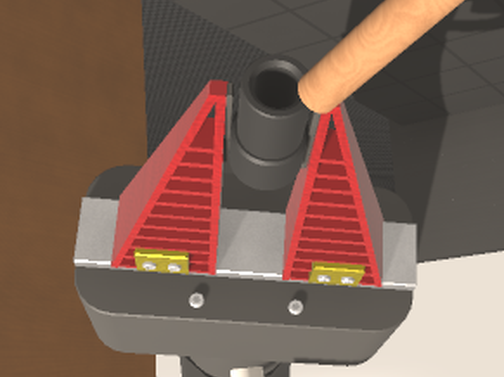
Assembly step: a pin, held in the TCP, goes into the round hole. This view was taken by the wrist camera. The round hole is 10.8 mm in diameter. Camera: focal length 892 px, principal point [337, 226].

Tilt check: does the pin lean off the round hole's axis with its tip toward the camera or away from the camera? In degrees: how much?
Toward, 6°
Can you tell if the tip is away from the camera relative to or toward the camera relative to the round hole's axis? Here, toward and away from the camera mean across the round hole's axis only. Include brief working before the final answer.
Tip at [314, 95], round hole at [277, 85]
Gap along the axis ≈ 3.2 mm
Pushed straight in, it lands at [313, 102]
Its miss has a component of 9.2 px toward the camera
Scale that way ≈ 3.88 px/mm
Offset = 9.2 / 3.88 = 2.4 mm
Answer: Toward
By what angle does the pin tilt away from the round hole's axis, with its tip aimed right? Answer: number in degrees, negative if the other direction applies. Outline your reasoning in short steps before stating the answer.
Tip at [314, 95]
30 mm back along its center line: [391, 27]
If it were straight, that would be at [333, 20]
The difference has a component of 59.7 px right
At about 5.13 px/mm, that's 59.7 / 5.13 = 11.6 mm
Its back end leans asin(11.6 / 30) = 23° that way, so its tip points left
Answer: -23
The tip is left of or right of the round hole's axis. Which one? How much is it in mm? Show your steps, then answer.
Tip at [314, 95], round hole at [277, 85]
Gap along the axis ≈ 3.2 mm
Pushed straight in, it lands at [313, 102]
Its miss has a component of 38.1 px right
Scale that way ≈ 4.42 px/mm
Offset = 38.1 / 4.42 = 8.6 mm
Answer: Right, 8.6 mm
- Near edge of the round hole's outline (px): [273, 105]
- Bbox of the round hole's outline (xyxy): [253, 64, 301, 106]
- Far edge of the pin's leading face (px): [316, 81]
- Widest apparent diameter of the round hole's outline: 48 px
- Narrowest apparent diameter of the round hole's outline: 41 px
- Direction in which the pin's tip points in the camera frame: [-0.53, 0.33, 0.78]
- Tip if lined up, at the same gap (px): [278, 78]
